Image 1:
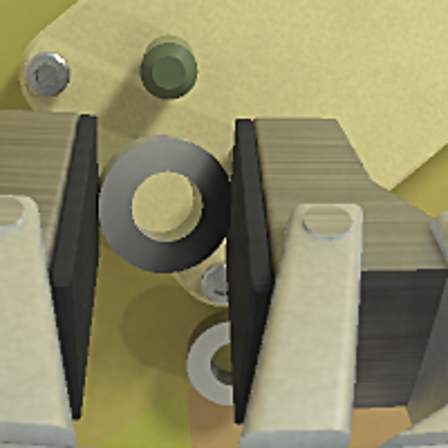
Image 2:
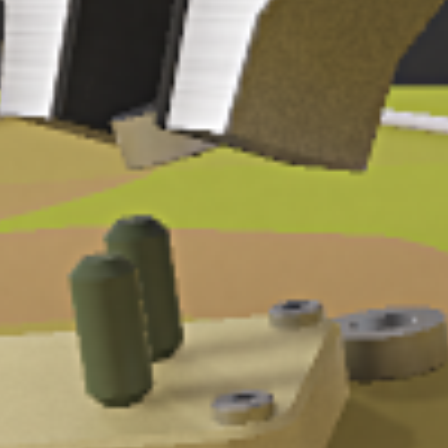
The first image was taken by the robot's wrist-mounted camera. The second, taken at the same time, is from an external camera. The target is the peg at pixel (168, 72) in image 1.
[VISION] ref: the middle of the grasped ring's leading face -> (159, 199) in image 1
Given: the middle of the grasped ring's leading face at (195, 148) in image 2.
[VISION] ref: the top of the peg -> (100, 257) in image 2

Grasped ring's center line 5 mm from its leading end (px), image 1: (166, 206)
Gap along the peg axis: 9 mm
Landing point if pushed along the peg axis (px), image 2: (206, 229)
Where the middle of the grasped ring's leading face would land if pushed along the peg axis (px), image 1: (160, 181)
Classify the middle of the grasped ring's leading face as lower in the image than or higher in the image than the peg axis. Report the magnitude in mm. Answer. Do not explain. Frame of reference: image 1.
Lower, 14 mm
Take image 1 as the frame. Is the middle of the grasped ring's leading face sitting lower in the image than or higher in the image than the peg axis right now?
Lower
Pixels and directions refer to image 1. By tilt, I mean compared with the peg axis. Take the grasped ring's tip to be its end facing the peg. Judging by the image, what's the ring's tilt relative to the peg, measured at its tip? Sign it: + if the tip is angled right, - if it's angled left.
-10°
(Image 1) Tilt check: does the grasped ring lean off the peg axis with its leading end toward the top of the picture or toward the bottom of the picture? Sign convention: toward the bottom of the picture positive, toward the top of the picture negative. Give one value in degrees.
5
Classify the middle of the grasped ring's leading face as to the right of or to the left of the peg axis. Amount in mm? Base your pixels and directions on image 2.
Right, 12 mm
